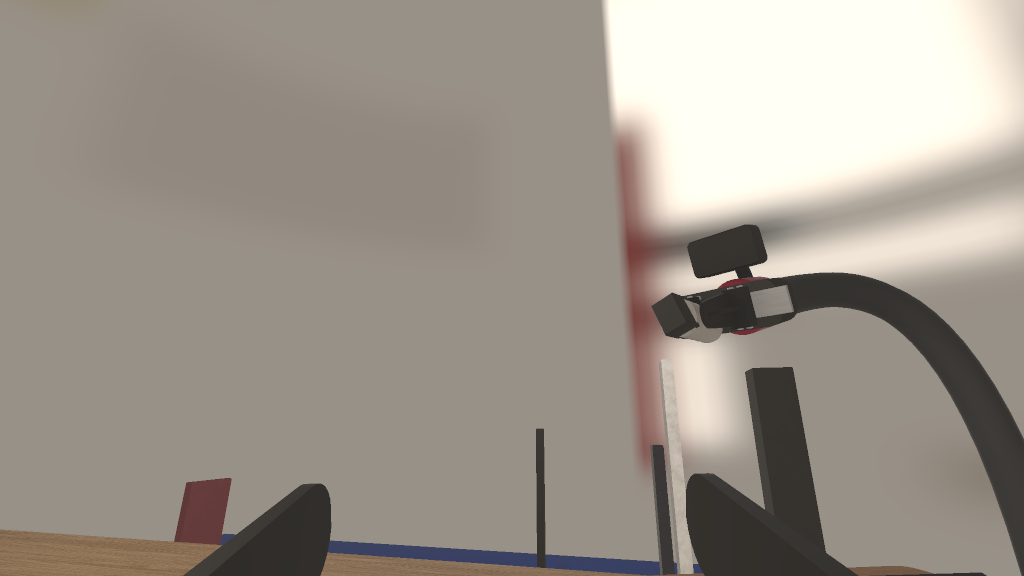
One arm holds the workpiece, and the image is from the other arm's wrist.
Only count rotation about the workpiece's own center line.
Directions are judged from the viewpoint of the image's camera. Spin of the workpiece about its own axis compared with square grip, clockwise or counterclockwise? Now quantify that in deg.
Counterclockwise, 21°
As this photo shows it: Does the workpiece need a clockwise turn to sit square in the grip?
Yes
